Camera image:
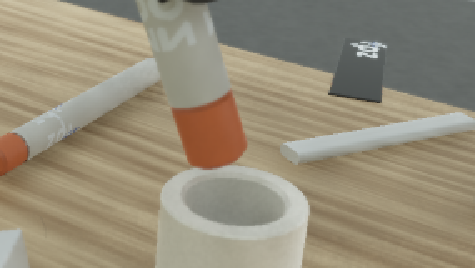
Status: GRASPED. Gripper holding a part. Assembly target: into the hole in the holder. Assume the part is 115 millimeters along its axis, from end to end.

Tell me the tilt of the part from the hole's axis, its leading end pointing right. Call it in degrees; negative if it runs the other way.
21
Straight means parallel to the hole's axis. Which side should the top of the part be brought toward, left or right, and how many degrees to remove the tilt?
Right, 21°
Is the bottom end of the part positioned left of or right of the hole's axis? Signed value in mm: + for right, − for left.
-3
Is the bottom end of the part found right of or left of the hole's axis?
Left
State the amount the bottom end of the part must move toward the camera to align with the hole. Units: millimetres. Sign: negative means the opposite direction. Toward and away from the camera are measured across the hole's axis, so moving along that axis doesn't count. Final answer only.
-3
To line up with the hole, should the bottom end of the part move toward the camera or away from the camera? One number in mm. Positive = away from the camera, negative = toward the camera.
3
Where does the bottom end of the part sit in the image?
(219, 157)
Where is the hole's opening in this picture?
(235, 197)
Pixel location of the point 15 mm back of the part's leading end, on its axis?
(193, 74)
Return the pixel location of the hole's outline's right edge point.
(286, 203)
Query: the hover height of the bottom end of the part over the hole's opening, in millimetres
9 mm
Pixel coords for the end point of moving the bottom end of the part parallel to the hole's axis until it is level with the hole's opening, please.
(214, 205)
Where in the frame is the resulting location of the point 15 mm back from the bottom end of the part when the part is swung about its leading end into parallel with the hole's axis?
(227, 72)
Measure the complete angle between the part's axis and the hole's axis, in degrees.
21 degrees
